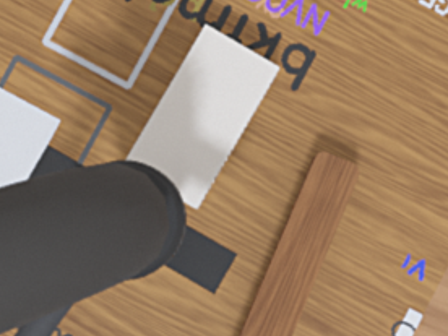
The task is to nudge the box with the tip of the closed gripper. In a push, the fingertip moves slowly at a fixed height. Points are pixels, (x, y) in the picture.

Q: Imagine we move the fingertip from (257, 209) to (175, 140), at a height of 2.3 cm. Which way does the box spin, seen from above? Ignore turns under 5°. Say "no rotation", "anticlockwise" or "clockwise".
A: clockwise
